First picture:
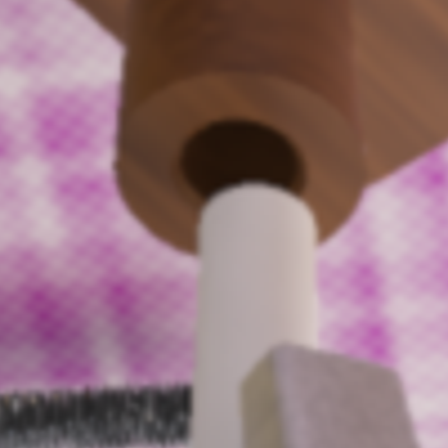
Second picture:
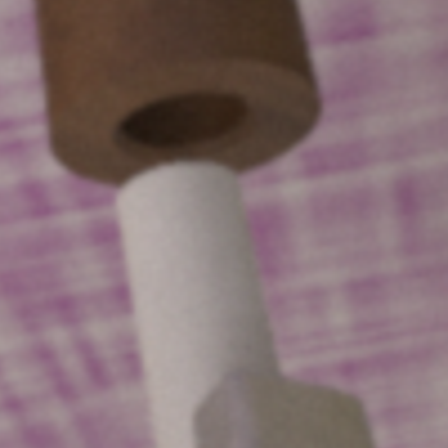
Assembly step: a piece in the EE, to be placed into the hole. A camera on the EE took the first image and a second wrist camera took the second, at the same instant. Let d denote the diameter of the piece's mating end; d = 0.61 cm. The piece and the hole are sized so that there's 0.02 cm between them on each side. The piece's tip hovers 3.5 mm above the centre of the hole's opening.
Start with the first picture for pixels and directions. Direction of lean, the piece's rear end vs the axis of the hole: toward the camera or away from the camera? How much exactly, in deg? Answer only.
3° away
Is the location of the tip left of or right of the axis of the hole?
Right
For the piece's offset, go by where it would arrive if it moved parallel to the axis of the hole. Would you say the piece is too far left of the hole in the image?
No
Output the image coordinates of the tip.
(257, 227)
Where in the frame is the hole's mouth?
(238, 171)
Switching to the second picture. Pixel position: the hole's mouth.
(186, 128)
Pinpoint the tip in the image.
(178, 194)
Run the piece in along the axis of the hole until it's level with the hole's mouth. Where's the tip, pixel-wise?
(167, 126)
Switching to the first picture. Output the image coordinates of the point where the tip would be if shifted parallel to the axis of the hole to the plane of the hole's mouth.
(256, 178)
